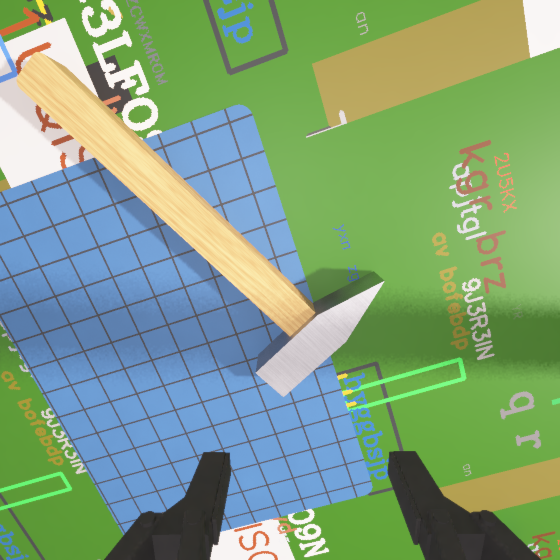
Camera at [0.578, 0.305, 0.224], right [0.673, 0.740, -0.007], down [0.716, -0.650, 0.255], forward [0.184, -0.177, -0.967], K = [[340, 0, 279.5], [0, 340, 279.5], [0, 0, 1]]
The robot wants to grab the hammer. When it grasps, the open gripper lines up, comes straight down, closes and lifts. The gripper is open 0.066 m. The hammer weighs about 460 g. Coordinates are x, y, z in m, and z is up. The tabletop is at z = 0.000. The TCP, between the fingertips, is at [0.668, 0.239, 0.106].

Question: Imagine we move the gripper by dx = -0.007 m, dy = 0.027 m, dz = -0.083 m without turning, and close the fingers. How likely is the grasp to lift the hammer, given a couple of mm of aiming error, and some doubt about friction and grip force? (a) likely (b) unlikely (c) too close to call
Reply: a

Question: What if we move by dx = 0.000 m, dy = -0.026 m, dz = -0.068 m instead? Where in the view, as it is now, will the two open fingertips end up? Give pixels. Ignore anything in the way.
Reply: [217, 401] and [322, 401]

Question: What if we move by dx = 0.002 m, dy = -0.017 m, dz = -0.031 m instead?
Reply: [217, 436] and [345, 436]

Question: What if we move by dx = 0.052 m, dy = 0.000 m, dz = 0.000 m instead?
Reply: [311, 533] and [459, 533]

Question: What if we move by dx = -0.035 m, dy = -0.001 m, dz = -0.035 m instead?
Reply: [190, 366] and [322, 365]

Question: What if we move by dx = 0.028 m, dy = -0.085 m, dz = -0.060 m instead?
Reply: [180, 491] and [282, 491]

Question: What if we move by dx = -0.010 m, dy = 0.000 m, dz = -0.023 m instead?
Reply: [223, 413] and [360, 412]

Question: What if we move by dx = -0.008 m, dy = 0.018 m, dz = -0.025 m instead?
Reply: [253, 390] and [391, 390]
